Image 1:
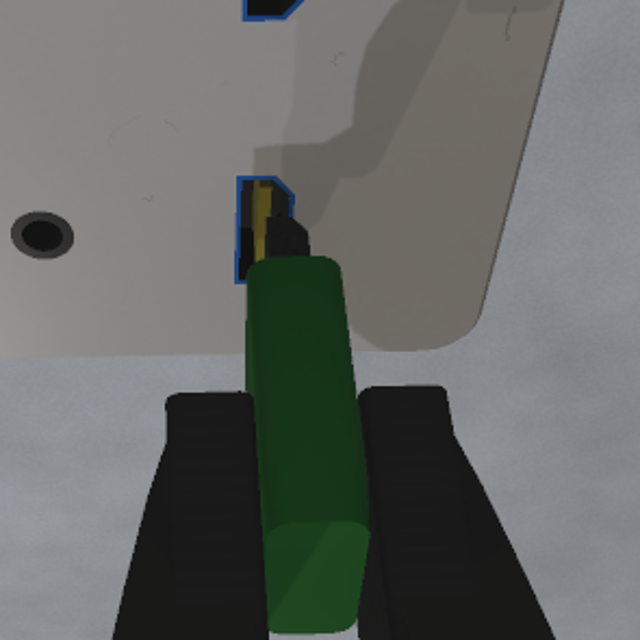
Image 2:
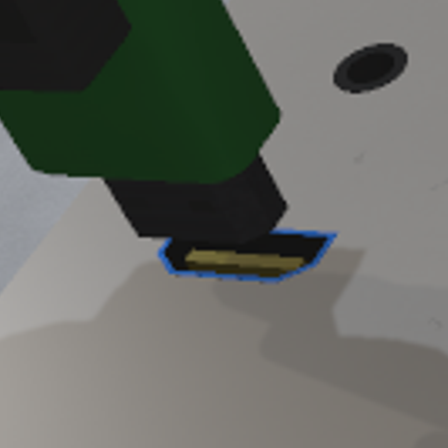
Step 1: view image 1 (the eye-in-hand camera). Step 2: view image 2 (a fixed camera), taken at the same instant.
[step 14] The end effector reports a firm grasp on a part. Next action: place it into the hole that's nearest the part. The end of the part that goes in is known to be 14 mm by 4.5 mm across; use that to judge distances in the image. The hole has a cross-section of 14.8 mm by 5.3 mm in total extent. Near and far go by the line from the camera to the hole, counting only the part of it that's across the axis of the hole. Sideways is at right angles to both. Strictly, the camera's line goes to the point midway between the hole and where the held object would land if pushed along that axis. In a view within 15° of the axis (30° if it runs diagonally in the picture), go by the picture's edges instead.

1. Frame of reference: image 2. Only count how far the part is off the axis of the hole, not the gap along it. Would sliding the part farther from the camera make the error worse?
No
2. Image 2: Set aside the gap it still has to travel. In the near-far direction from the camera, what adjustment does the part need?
Move it farther from the camera.
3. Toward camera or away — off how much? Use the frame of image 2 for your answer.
1 mm toward the camera.
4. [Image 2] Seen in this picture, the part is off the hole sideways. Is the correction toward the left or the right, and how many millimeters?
Toward the right, 1 mm
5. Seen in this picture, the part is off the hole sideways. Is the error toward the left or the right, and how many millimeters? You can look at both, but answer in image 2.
Toward the left, 1 mm
